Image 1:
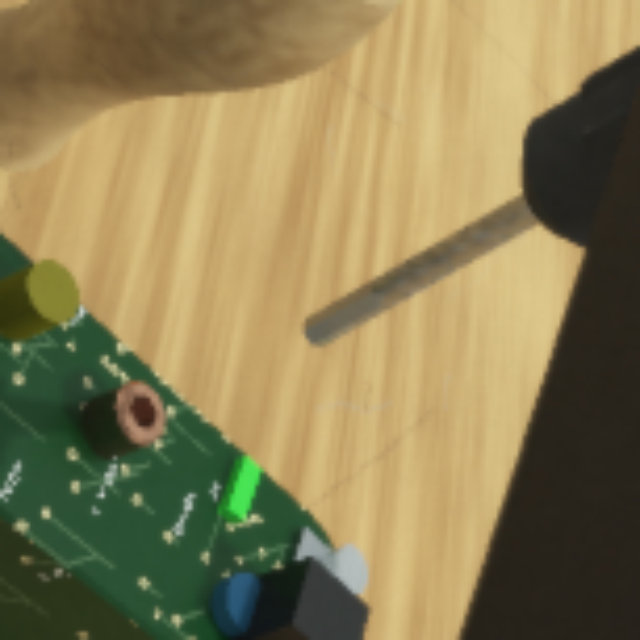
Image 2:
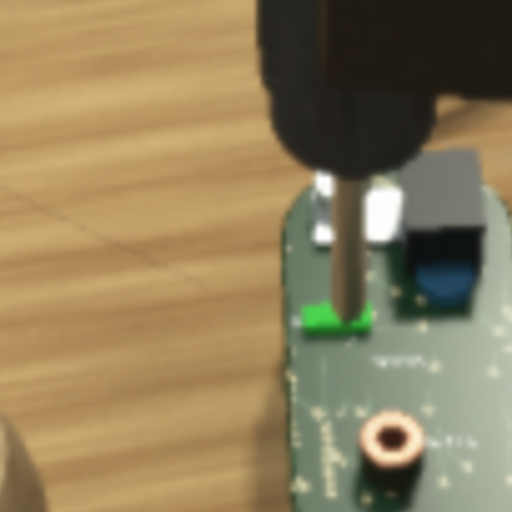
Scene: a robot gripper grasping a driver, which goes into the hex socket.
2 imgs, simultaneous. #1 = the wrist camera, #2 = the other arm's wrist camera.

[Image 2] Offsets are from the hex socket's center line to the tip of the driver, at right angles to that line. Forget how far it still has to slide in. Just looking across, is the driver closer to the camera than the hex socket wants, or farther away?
farther away
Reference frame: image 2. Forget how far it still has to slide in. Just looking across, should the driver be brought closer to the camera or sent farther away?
closer
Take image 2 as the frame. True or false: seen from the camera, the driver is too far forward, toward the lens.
False
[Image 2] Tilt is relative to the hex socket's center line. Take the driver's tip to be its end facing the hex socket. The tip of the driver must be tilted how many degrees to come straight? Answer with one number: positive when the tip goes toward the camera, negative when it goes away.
+7°
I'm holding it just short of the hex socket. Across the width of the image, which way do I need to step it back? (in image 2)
To the right.
